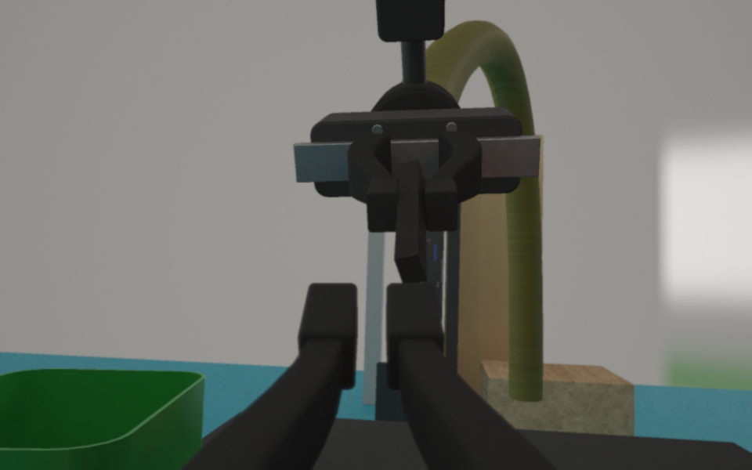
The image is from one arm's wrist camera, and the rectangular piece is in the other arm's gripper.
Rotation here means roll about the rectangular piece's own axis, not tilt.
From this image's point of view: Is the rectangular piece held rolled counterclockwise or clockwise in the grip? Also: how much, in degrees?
13.7° counterclockwise
